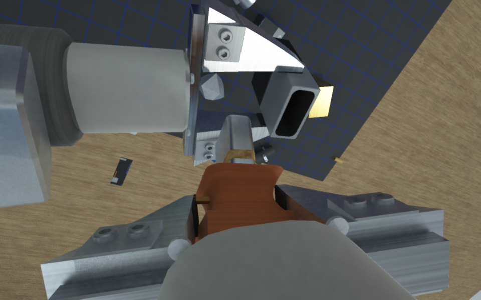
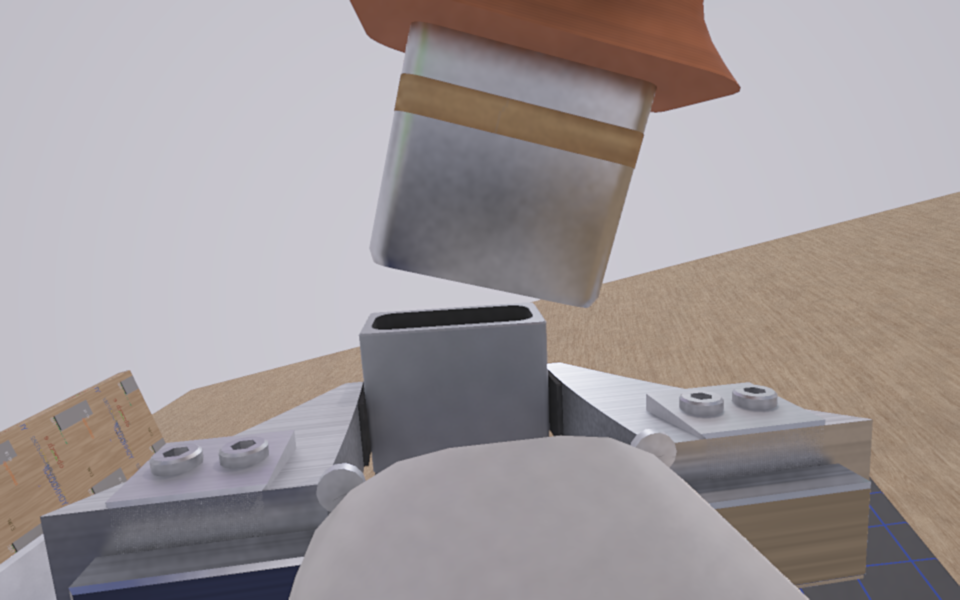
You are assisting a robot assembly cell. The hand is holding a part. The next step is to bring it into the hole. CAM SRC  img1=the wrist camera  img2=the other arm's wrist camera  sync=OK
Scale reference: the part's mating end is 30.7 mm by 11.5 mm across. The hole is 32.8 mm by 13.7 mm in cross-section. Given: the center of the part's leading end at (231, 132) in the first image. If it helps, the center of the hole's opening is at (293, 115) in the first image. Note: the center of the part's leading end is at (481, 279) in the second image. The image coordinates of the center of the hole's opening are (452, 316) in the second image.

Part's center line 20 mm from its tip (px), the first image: (234, 168)
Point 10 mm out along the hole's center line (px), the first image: (299, 126)
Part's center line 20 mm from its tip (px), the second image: (516, 129)
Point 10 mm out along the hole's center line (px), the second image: (449, 269)
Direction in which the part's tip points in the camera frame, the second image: [-0.22, 0.95, 0.21]
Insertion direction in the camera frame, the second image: [0.05, 0.97, 0.22]
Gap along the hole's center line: 15 mm
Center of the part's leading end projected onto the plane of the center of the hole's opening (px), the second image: (487, 381)
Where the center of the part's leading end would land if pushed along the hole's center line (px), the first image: (227, 114)
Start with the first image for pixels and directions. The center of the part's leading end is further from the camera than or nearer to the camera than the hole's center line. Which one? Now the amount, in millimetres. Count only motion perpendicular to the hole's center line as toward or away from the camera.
17 mm nearer
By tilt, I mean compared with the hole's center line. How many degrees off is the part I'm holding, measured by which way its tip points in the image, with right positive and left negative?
9°
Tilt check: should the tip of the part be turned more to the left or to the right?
left
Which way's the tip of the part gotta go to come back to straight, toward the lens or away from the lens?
Away
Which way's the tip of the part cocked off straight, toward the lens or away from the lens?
Toward
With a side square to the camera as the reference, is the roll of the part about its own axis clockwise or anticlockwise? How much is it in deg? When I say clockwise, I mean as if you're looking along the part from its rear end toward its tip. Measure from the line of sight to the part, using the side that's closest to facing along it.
17° clockwise
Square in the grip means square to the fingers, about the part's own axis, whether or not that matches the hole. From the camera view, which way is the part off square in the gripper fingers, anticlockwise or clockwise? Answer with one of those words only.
clockwise
